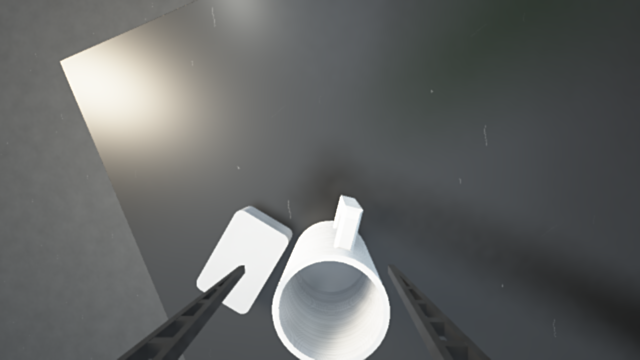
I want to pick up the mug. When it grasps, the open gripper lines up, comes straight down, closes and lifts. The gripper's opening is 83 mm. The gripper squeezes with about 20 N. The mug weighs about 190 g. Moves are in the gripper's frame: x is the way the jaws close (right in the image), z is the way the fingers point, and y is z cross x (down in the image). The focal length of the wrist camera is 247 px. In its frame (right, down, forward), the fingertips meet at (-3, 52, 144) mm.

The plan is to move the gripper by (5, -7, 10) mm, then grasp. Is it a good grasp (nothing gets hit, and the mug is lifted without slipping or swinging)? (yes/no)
no

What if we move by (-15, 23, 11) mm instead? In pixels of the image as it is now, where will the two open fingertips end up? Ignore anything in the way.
(230, 298) and (360, 298)

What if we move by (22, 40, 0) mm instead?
(284, 334) and (427, 335)

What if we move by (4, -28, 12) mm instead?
(256, 216) and (389, 215)

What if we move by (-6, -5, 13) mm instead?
(242, 252) and (372, 251)

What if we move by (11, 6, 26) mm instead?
(273, 261) and (395, 261)

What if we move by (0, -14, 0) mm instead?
(244, 245) and (387, 243)

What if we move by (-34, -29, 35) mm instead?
(213, 210) and (327, 209)

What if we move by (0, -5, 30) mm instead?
(259, 245) and (377, 244)
